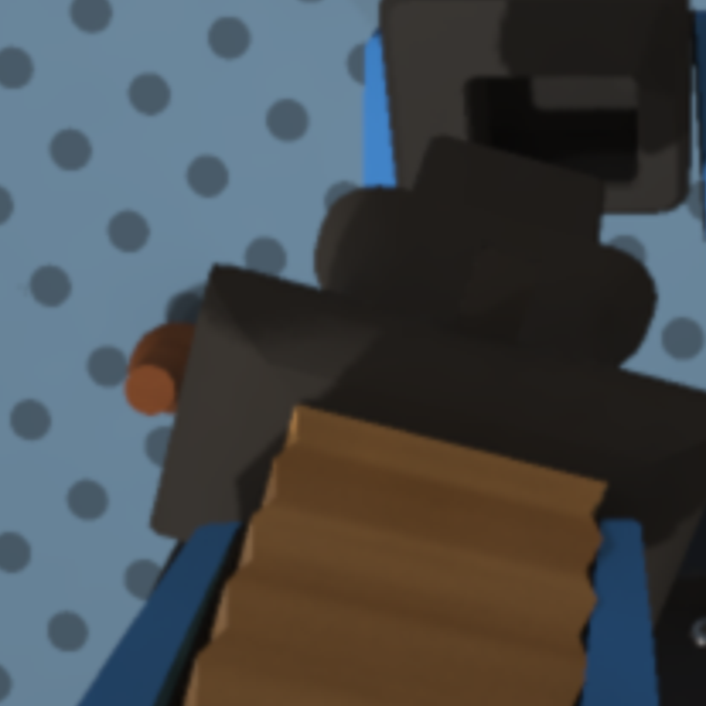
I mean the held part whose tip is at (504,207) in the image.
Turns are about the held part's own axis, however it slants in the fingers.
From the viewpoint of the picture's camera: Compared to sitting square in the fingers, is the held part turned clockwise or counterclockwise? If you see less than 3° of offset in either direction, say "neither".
Clockwise
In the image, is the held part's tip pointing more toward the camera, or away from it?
Away
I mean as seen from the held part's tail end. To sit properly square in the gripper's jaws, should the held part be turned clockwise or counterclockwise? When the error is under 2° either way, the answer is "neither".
Counterclockwise
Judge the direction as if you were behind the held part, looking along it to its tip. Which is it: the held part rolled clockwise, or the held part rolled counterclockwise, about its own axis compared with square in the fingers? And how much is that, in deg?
19° clockwise
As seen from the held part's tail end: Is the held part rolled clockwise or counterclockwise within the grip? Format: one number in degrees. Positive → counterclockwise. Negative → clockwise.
-19
